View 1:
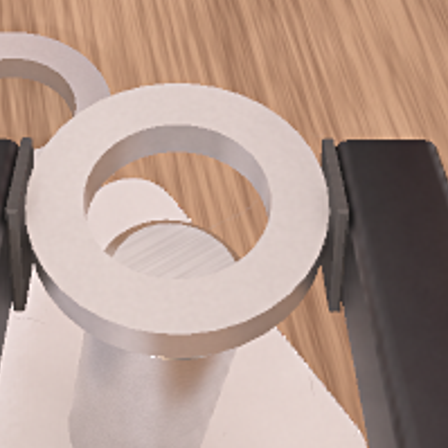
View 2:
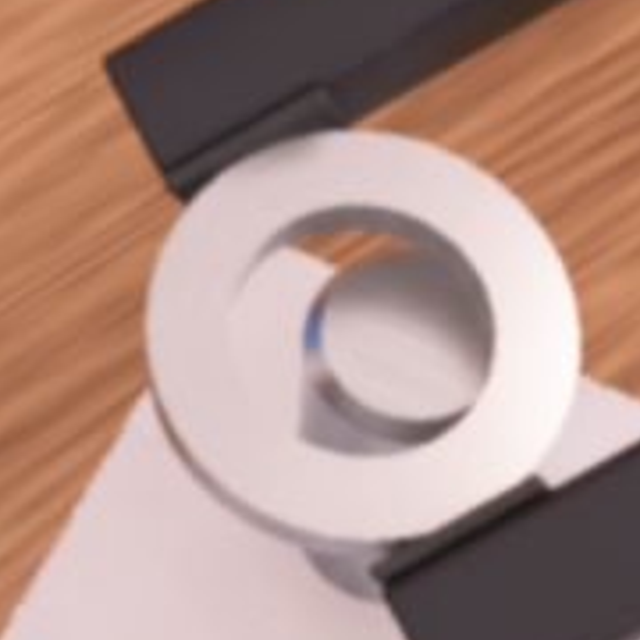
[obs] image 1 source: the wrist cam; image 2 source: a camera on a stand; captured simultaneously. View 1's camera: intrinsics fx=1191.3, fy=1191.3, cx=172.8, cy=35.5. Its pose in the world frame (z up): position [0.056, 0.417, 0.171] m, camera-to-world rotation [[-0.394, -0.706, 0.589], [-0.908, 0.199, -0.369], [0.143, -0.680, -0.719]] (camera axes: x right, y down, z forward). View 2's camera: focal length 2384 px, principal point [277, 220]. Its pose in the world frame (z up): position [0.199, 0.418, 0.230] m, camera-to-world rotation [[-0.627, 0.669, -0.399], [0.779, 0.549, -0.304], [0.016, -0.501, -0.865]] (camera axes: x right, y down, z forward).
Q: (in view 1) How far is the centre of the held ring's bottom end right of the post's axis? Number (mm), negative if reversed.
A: -1.5
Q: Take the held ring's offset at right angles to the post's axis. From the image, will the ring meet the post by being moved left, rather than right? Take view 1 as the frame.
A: No
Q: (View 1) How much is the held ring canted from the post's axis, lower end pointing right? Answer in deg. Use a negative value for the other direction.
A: 8
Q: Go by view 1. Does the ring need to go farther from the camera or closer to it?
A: Closer to the camera, by 5.7 mm.
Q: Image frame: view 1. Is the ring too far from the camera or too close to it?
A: Too far from the camera, by 5.7 mm.
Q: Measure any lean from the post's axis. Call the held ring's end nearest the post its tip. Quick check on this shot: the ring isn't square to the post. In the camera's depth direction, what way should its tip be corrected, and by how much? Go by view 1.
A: Toward the camera, 2°
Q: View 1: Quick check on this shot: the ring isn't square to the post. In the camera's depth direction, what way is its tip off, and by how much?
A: Away from the camera, 2°
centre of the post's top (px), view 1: [175, 279]
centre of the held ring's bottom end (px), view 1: [177, 224]
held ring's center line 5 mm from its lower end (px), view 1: [177, 199]
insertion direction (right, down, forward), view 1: [-0.14, 0.68, 0.72]
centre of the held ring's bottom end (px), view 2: [355, 350]
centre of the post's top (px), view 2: [415, 334]
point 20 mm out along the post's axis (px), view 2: [432, 214]
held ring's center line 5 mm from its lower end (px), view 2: [363, 330]
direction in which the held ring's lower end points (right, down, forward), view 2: [-0.08, 0.39, 0.92]
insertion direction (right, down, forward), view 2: [-0.02, 0.50, 0.87]
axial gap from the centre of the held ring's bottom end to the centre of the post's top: 2.6 mm
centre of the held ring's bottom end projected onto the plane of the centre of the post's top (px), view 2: [354, 365]
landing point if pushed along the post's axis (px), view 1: [173, 237]
